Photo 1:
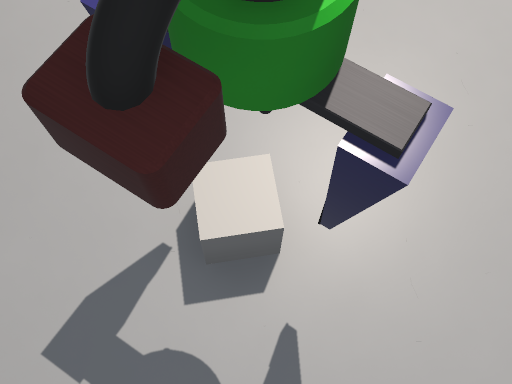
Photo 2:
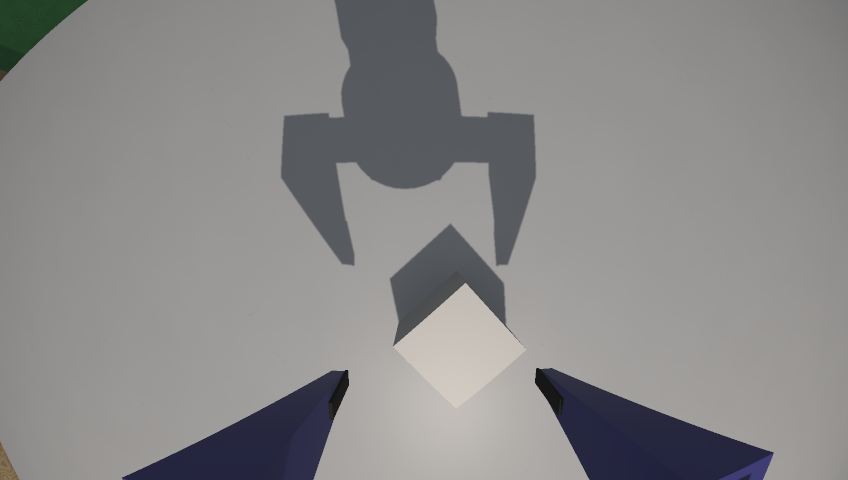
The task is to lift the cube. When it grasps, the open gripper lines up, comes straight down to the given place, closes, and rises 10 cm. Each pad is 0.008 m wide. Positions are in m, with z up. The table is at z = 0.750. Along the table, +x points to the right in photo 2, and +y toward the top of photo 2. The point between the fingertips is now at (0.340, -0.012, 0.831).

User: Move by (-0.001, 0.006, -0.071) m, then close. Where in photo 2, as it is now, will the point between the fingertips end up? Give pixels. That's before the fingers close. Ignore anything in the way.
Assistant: (435, 325)

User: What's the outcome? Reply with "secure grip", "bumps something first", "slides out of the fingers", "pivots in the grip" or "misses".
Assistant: bumps something first
